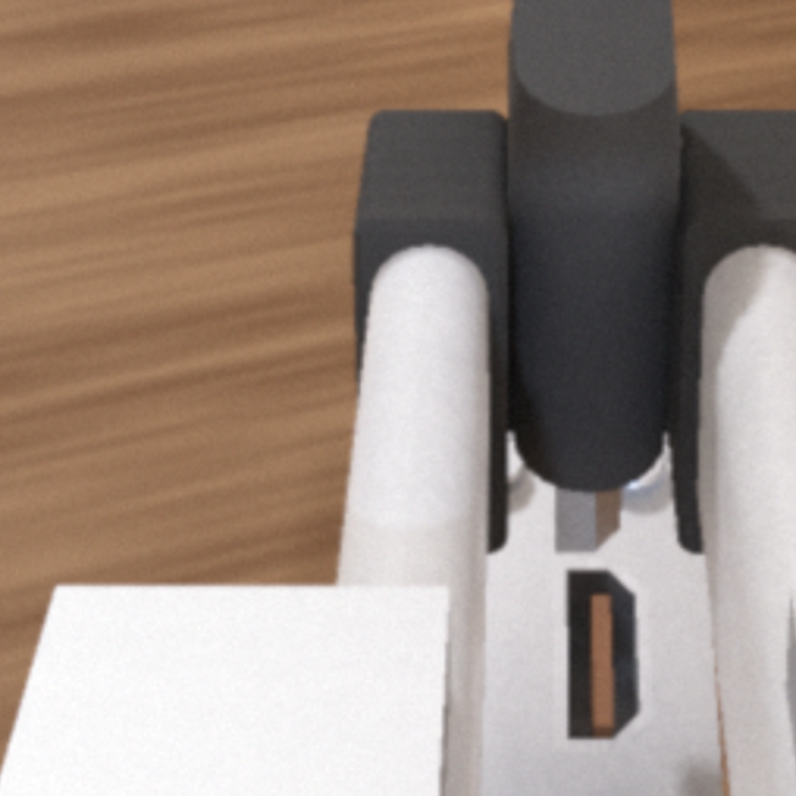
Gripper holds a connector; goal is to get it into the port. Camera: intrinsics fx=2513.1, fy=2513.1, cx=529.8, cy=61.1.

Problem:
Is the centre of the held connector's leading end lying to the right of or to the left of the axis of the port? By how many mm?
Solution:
1.5 mm left

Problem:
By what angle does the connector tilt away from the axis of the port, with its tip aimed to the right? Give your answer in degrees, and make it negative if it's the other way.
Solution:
0

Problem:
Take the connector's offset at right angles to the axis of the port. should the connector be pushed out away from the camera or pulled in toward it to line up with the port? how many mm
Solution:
pulled in toward the camera, 4.2 mm

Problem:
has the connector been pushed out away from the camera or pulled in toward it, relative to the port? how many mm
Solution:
pushed out away from the camera, 4.2 mm
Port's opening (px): [602, 652]
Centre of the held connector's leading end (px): [586, 473]
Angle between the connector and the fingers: 72°
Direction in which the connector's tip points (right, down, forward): [0.00, 0.75, 0.67]
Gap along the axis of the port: 15.2 mm
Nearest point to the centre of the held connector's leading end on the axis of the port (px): [606, 522]
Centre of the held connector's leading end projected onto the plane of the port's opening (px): [583, 604]
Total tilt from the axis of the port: 0°
